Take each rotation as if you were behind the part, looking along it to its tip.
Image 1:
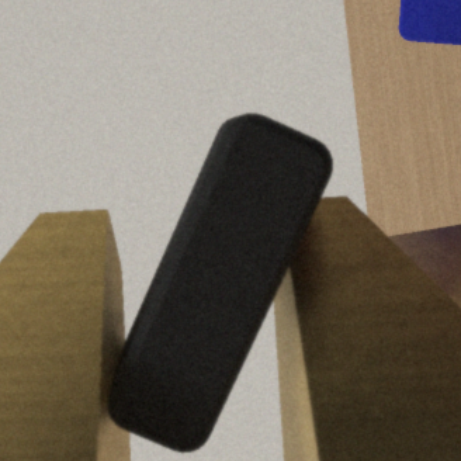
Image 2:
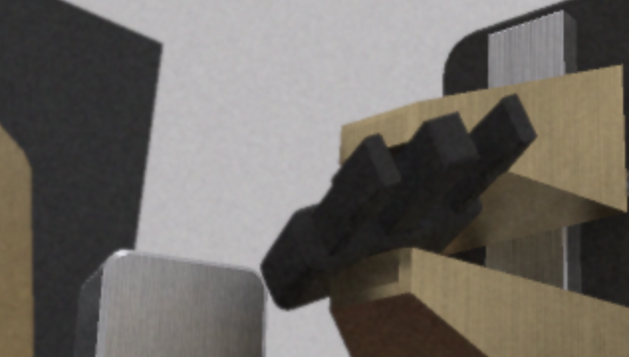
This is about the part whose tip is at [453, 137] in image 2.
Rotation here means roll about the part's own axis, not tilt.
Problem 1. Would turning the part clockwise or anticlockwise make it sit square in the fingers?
Anticlockwise
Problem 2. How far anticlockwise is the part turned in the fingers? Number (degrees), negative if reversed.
-27
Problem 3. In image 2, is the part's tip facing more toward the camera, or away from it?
Toward
